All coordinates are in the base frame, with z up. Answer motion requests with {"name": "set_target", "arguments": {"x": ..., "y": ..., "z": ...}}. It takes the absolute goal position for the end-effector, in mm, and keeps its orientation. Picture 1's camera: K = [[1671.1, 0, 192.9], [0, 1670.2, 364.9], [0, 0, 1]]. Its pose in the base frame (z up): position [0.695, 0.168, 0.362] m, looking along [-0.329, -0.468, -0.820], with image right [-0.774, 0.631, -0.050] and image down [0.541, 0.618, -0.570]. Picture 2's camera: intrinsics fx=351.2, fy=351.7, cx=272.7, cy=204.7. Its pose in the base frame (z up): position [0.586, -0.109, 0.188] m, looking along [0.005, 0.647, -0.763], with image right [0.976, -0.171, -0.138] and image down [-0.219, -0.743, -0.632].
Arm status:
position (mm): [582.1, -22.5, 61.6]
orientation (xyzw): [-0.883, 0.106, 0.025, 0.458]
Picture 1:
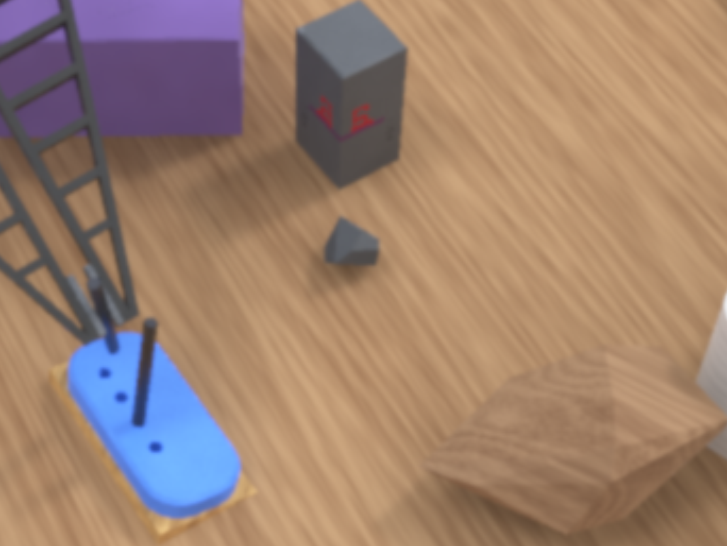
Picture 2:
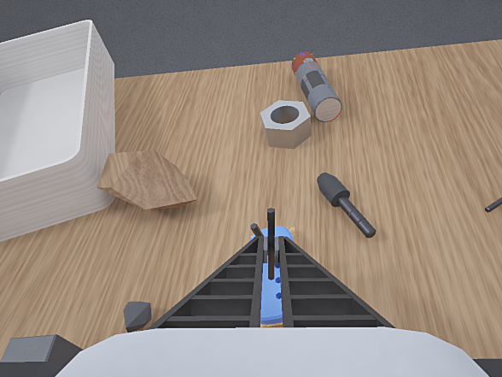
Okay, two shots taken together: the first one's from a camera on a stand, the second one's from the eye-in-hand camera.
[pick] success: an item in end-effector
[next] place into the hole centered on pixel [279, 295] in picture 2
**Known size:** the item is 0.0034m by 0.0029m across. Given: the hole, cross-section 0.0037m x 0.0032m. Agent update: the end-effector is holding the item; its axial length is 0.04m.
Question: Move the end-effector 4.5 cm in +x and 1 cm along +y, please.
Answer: {"name": "set_target", "arguments": {"x": 627.1, "y": -12.5, "z": 61.6}}
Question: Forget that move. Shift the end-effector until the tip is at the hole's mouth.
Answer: {"name": "set_target", "arguments": {"x": 583.5, "y": -25.9, "z": 49.1}}
